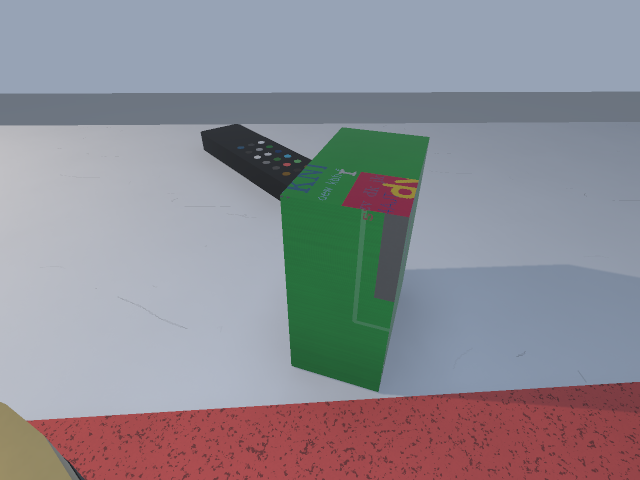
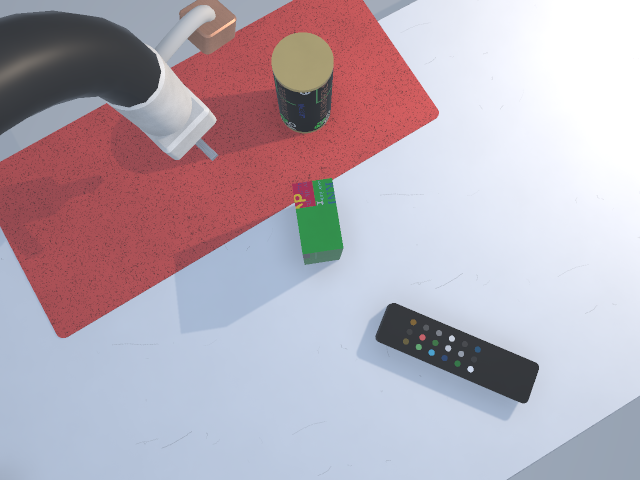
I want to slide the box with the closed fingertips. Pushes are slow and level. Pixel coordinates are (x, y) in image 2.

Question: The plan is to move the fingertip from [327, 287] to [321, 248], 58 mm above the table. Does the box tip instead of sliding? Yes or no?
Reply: No

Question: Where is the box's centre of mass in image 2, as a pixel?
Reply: [317, 224]
